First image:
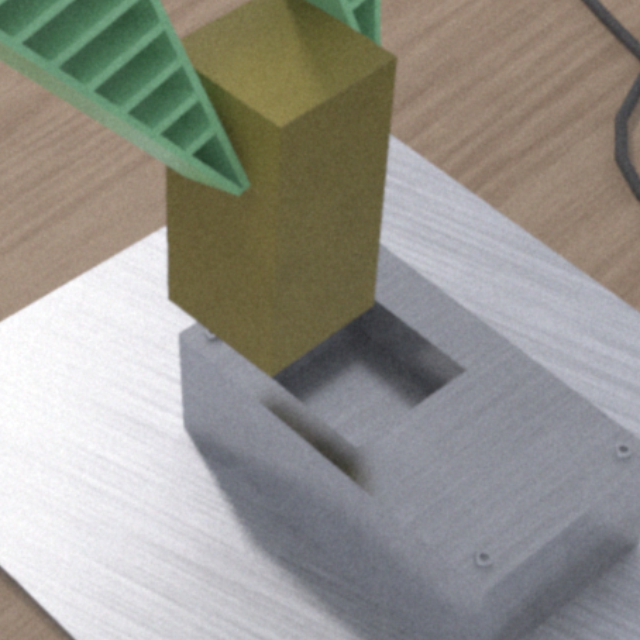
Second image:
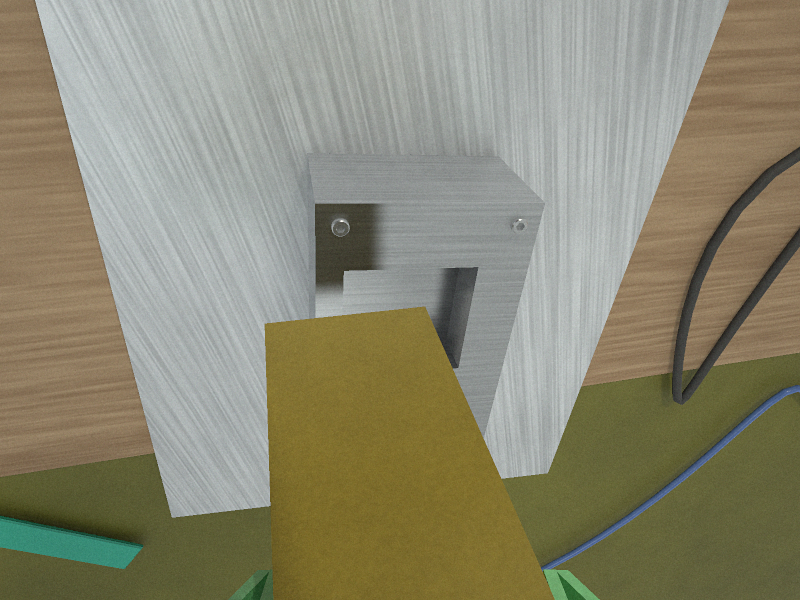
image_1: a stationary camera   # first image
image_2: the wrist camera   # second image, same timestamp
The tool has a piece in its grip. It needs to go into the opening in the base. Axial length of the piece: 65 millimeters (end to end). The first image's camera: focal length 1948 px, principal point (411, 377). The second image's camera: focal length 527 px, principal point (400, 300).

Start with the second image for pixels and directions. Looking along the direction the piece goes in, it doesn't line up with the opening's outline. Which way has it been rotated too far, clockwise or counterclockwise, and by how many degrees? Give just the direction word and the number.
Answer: counterclockwise 3

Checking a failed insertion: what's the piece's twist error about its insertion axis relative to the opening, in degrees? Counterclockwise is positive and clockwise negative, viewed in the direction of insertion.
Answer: 3°

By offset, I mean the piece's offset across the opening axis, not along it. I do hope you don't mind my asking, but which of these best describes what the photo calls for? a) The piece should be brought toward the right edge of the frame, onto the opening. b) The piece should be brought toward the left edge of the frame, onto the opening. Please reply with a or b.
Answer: a

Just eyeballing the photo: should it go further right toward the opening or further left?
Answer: It should go further right.

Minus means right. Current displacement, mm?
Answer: 16 mm

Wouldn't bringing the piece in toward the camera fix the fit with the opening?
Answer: No
